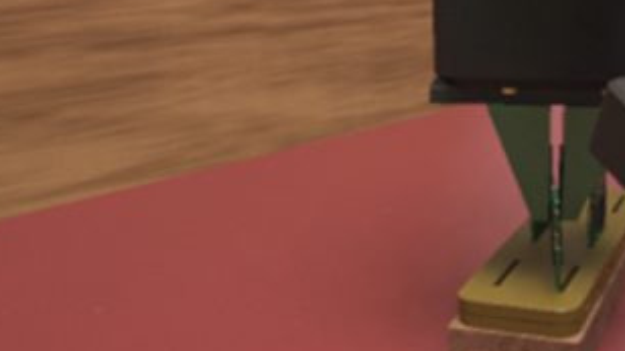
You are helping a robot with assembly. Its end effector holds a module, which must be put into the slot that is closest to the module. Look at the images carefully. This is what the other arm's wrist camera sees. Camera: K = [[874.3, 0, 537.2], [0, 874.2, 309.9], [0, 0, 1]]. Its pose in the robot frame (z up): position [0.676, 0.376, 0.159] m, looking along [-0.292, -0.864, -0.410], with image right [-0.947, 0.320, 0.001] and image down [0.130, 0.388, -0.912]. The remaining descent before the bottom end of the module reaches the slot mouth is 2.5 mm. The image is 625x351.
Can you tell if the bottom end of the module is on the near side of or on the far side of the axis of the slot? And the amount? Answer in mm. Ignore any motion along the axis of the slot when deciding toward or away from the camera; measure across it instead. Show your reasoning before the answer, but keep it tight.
Leading end at [557, 277], slot at [568, 278]
Gap along the axis ≈ 2.5 mm
Pushed straight in, it lands at [557, 283]
Its miss has a component of 4.5 px to the near side
Scale that way ≈ 0.97 px/mm
Offset = 4.5 / 0.97 = 4.6 mm
So: 4.6 mm to the near side
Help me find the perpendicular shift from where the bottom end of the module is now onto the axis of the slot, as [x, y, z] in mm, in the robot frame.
[-5.7, -2.8, 0.0]
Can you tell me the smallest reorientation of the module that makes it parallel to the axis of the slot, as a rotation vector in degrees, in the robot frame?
[2, -3, 0]
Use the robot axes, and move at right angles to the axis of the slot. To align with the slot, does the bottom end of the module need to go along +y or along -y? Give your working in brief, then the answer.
Move right ≈ 4.4 mm, along [-0.94, 0.35, 0.00]
Move to the far side ≈ 4.6 mm, along [-0.35, -0.94, 0.00]
y: 4.4 × 0.35 + 4.6 × -0.94 = -2.8 mm
So: -y
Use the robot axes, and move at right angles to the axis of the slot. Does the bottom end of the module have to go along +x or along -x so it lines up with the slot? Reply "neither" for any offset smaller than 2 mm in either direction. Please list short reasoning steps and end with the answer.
Move right ≈ 4.4 mm, along [-0.94, 0.35, 0.00]
Move to the far side ≈ 4.6 mm, along [-0.35, -0.94, 0.00]
x: 4.4 × -0.94 + 4.6 × -0.35 = -5.7 mm
So: -x
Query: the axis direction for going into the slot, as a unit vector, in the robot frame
[0.00, 0.00, -1.00]
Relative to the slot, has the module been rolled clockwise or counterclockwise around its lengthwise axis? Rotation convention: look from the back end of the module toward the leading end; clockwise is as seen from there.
Counterclockwise
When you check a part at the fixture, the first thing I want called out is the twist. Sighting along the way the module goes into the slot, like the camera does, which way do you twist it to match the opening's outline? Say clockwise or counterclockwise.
clockwise
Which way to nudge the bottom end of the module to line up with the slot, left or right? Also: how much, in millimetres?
4.4 mm right
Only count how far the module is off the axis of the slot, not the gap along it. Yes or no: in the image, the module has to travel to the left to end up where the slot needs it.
No
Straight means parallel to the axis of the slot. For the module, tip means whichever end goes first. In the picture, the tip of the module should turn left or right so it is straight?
left
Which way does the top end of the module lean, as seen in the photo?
Left
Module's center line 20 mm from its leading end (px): [555, 228]
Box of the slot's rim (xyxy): [555, 265, 581, 293]
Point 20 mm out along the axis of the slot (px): [569, 230]
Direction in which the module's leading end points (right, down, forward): [0.04, 0.89, 0.46]
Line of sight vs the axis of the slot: 68°
